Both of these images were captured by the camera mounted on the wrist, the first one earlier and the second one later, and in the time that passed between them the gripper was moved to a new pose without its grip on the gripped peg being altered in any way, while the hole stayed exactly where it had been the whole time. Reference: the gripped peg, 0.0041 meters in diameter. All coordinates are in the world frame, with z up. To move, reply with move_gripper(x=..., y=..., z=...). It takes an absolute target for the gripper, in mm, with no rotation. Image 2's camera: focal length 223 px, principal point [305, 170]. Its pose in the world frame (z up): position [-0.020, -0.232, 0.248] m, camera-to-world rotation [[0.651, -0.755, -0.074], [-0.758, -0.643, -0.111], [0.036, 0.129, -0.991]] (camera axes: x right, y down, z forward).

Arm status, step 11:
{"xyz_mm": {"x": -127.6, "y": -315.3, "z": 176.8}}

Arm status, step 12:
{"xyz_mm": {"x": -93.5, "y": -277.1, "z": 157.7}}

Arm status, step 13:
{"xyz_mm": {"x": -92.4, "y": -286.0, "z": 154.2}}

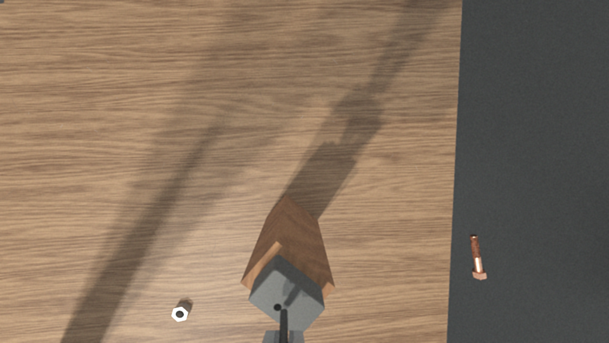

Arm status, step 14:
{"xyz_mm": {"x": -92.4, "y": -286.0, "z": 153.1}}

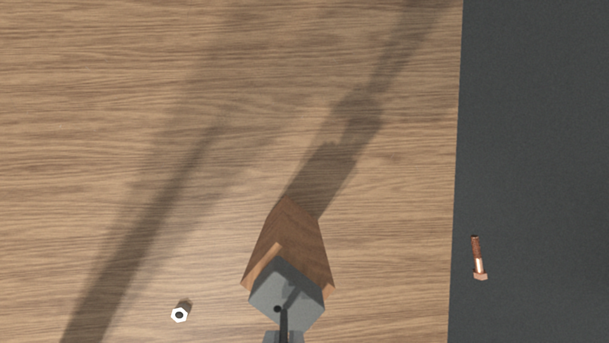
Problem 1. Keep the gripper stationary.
move_gripper(x=-92.4, y=-286.0, z=153.1)

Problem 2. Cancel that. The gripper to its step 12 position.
move_gripper(x=-93.5, y=-277.1, z=157.7)
